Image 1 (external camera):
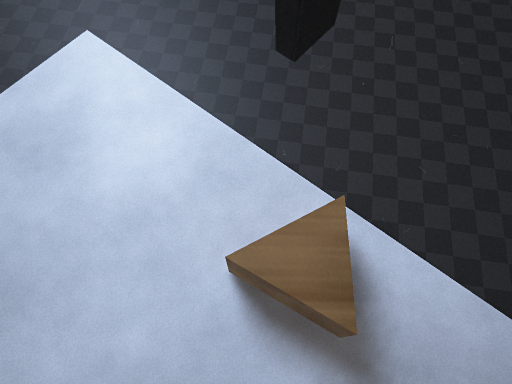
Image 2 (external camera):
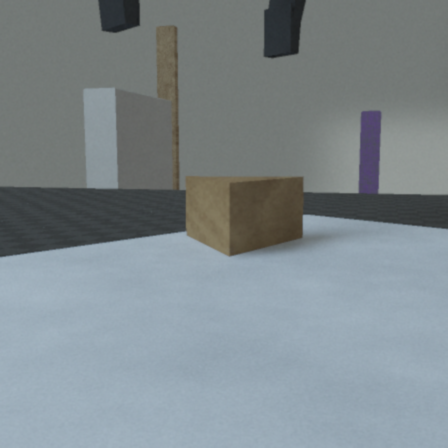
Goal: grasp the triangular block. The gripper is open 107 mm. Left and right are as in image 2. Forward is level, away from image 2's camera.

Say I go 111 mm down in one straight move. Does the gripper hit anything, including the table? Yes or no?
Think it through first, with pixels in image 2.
Path of the gripper's tip: (210, 43) to (212, 242)
Height above the table: 105 mm to -6 mm
After 105 mm, a finger hits the table at (143, 245).
Answer: Yes
